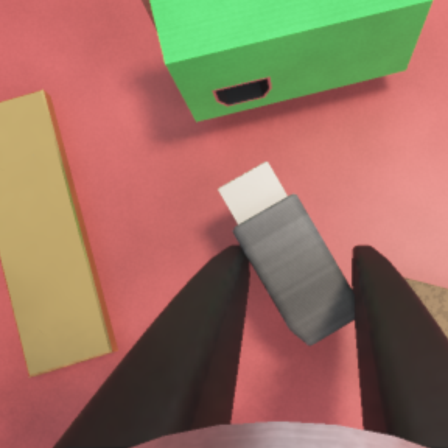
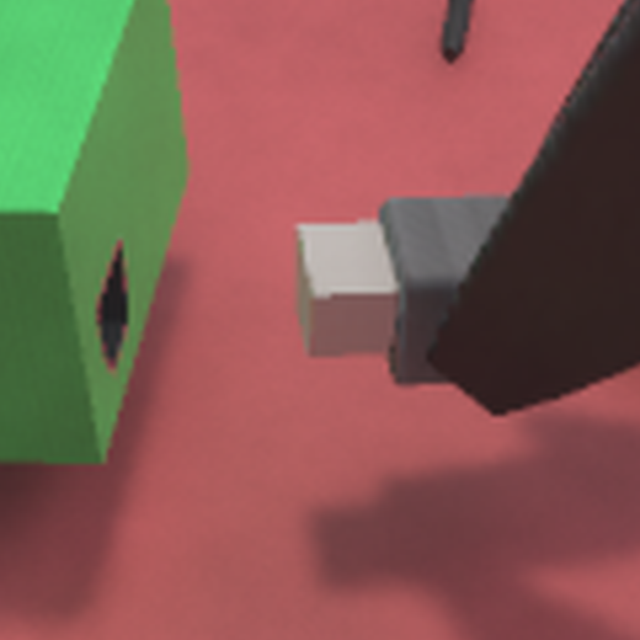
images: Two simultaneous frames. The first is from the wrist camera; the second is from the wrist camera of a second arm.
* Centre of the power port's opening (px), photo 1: (243, 93)
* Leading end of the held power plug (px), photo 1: (243, 178)
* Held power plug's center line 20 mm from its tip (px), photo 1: (282, 244)
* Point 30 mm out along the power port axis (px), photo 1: (269, 194)
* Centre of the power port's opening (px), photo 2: (114, 311)
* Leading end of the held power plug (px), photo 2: (302, 296)
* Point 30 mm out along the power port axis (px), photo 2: (344, 320)
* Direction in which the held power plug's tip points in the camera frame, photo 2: [-0.98, 0.08, -0.16]
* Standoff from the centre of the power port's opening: 25.9 mm
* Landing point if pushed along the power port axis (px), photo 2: (97, 288)
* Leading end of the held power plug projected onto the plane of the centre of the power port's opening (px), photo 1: (220, 86)

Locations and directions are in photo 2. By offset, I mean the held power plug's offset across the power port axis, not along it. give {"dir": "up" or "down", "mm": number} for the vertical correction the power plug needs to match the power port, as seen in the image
{"dir": "down", "mm": 2.7}

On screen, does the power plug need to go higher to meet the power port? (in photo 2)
No

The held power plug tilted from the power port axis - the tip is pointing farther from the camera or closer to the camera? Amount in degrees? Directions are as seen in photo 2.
16° closer

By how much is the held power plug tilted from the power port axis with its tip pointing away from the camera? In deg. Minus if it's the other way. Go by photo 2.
-16

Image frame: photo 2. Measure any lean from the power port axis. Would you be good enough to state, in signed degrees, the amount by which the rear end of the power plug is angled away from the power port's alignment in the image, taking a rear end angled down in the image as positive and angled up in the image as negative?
-5°

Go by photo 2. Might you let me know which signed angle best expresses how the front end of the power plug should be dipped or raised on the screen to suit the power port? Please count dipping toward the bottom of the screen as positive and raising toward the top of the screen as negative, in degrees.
-5°

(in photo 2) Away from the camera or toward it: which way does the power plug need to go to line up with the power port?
away

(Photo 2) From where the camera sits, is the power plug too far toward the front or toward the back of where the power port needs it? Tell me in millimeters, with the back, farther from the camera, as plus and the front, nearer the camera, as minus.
-9.0 mm
